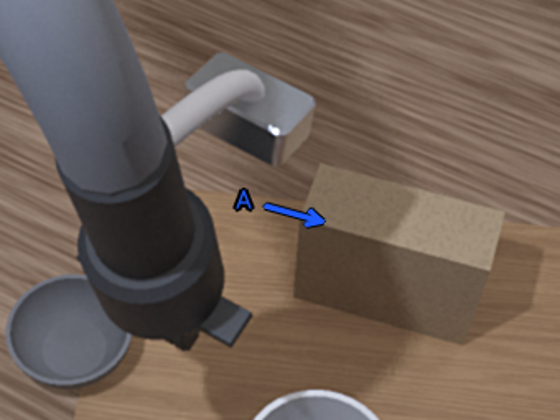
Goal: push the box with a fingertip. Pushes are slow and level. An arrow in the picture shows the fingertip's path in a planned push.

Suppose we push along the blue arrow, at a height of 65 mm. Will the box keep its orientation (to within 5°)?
Yes.
